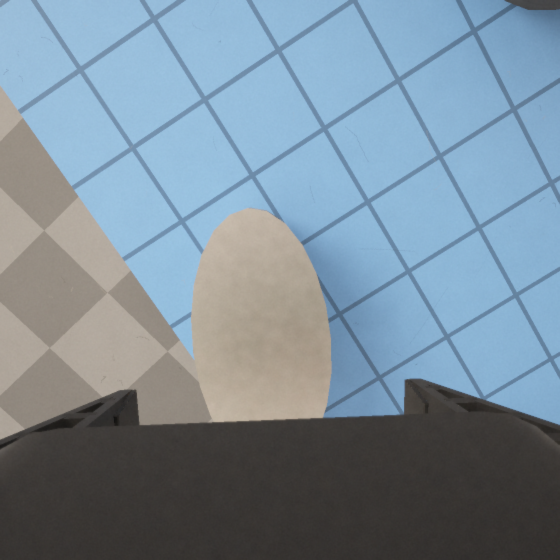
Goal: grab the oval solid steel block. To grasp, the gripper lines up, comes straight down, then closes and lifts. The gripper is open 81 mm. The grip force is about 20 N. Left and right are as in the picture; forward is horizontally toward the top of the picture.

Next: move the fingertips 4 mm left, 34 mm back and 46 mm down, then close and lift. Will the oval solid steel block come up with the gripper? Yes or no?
No

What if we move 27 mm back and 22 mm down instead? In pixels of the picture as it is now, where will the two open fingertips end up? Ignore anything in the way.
[160, 457] and [381, 448]

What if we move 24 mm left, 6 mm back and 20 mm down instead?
[85, 405] and [318, 396]
